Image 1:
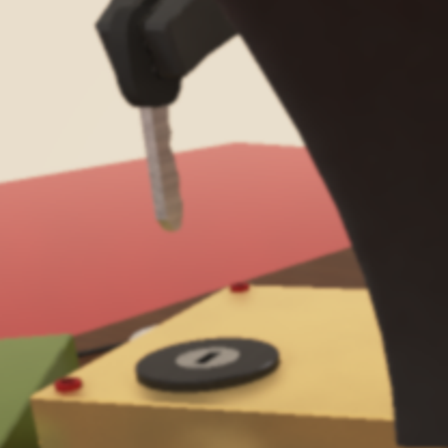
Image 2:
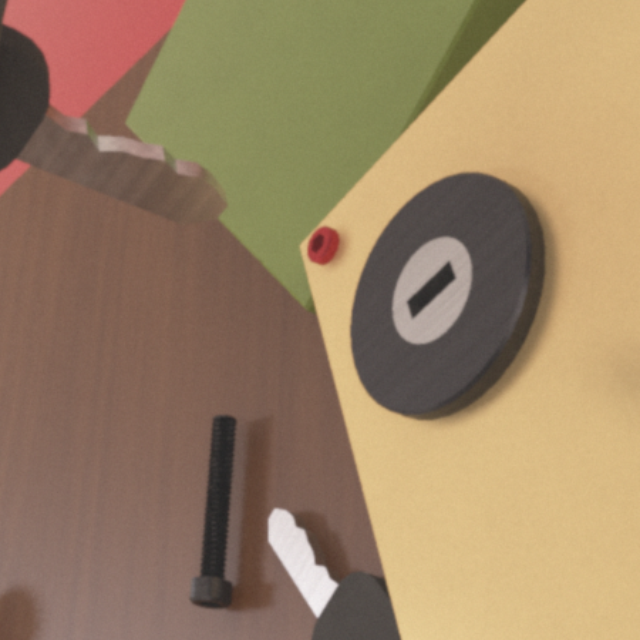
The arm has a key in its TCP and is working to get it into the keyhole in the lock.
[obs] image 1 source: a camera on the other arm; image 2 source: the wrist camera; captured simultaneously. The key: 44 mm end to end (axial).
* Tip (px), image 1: (172, 229)
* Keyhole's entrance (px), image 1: (207, 357)
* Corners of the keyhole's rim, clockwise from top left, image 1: (192, 363), (210, 351), (222, 352), (205, 364)
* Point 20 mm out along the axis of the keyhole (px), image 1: (195, 269)
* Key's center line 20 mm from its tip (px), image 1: (158, 132)
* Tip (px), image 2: (221, 204)
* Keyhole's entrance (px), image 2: (431, 290)
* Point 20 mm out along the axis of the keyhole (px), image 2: (297, 235)
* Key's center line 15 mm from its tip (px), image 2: (109, 159)
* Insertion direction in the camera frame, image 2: [0.88, 0.33, 0.35]
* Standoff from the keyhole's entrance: 0.029 m
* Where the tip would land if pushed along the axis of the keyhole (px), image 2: (414, 284)
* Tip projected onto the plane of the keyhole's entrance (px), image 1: (191, 360)

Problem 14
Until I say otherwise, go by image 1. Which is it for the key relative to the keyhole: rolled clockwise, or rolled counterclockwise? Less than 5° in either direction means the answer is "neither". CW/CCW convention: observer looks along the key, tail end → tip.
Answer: neither

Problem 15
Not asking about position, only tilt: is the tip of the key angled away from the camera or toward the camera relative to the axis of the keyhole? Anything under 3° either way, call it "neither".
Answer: neither
